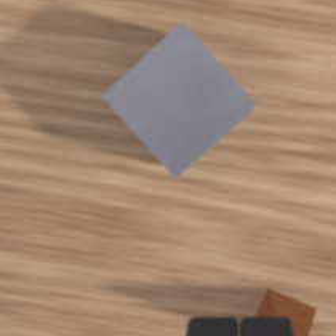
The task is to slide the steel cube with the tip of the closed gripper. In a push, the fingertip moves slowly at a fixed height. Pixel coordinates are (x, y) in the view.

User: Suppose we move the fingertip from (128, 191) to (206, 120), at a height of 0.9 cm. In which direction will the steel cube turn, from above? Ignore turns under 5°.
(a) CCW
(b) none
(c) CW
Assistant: a
